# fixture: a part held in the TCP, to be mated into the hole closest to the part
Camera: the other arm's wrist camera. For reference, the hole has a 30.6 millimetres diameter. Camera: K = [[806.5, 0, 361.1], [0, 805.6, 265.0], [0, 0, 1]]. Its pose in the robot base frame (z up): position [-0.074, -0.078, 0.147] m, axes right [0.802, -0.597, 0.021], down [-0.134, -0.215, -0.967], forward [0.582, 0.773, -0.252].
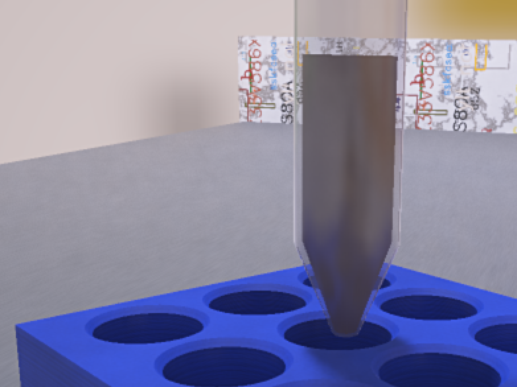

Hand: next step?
Move the part 2.1 mm left and 6.8 mm away from the camera. Then guide it straight in.
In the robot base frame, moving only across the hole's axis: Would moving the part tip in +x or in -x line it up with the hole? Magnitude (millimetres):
2.3 mm +x
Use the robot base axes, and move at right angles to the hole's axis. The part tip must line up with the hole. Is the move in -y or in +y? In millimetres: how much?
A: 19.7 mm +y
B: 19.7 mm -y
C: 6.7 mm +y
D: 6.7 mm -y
C
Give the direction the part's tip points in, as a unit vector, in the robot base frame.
[0.00, 0.00, -1.00]
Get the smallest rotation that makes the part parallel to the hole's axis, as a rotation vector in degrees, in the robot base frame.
[0, 0, 0]
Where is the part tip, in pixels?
[345, 332]
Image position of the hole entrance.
[338, 328]
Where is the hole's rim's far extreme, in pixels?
[338, 311]
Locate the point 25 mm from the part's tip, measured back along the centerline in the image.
[346, 244]
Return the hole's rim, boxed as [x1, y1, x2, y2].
[283, 311, 391, 347]
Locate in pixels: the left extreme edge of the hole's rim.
[284, 327]
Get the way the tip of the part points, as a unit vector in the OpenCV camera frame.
[-0.02, 0.97, 0.25]
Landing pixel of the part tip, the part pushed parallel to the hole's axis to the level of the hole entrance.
[345, 336]
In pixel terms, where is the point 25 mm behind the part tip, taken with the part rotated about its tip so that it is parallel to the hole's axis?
[346, 244]
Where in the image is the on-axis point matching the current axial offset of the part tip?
[338, 324]
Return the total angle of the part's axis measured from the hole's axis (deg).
0
